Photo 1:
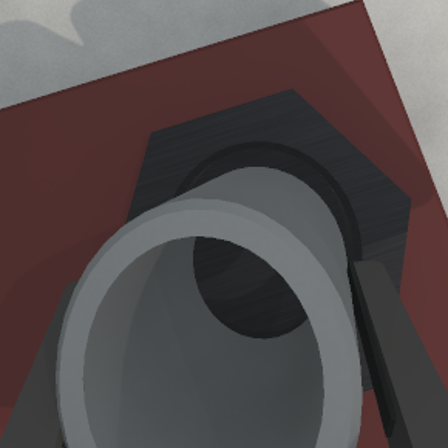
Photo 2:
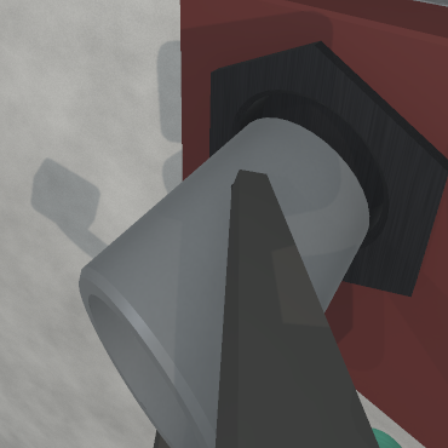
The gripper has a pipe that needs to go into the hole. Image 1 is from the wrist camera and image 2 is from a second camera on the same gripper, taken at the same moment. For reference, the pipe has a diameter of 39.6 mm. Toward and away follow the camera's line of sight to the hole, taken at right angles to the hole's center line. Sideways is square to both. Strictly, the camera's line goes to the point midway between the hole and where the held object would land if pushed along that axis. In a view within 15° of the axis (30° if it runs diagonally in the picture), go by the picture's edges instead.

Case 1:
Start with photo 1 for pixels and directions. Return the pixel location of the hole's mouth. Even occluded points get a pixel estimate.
(259, 248)
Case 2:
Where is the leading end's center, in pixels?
(258, 259)
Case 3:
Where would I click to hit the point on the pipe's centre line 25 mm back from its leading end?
(238, 298)
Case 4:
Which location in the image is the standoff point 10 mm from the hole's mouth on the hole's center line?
(258, 259)
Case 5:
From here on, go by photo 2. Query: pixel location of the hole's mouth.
(298, 171)
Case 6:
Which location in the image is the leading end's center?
(295, 183)
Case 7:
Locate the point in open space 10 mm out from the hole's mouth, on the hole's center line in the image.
(279, 192)
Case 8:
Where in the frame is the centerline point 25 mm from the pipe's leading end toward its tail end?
(236, 256)
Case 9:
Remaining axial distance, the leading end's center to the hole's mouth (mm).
4.1 mm
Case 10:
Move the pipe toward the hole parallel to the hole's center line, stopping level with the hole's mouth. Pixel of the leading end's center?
(303, 175)
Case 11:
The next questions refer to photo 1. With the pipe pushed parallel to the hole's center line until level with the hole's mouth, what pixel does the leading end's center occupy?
(258, 255)
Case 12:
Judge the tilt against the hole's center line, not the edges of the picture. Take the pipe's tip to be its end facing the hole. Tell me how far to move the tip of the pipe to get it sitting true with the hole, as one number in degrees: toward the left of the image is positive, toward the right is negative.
6°
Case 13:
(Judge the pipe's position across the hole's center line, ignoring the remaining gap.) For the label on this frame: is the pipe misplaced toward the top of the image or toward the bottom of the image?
Bottom
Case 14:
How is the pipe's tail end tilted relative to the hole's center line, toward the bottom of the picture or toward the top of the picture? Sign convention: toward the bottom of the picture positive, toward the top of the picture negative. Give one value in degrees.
0
